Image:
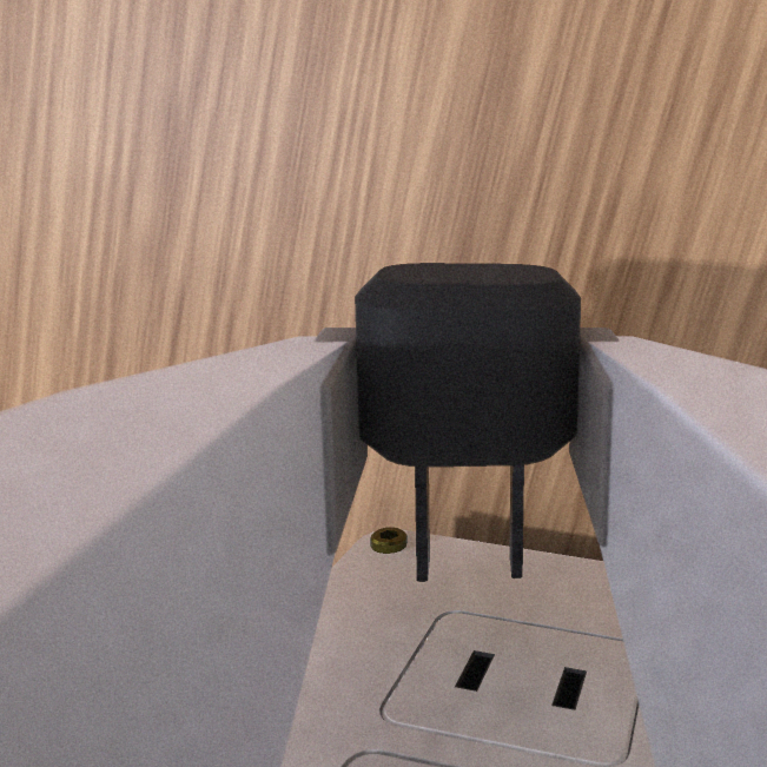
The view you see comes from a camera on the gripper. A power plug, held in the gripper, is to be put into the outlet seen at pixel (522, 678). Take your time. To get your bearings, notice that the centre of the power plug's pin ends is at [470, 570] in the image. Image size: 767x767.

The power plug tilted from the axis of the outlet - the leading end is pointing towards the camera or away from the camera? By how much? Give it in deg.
towards, 2°
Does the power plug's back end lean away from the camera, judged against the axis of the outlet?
yes
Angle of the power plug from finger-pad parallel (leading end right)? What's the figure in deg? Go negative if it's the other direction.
0
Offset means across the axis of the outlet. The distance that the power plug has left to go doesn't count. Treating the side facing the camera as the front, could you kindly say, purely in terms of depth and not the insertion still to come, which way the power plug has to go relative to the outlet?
Toward the front
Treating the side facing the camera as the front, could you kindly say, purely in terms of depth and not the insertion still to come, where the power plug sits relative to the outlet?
Behind it
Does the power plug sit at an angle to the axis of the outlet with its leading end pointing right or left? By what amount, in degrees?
right, 2°
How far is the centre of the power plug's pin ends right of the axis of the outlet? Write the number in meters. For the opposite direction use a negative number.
-0.008
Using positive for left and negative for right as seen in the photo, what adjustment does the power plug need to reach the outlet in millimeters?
-8 mm
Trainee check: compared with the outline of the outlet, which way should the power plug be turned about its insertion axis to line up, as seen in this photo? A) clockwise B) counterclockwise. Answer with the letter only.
A
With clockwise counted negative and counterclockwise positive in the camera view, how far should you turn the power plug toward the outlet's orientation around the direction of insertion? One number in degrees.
-18°
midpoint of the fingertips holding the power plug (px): [469, 393]
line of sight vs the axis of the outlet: 53°
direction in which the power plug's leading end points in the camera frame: [-0.03, 0.97, 0.23]
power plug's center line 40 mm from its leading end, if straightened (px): [477, 287]
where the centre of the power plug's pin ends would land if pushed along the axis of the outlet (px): [468, 629]
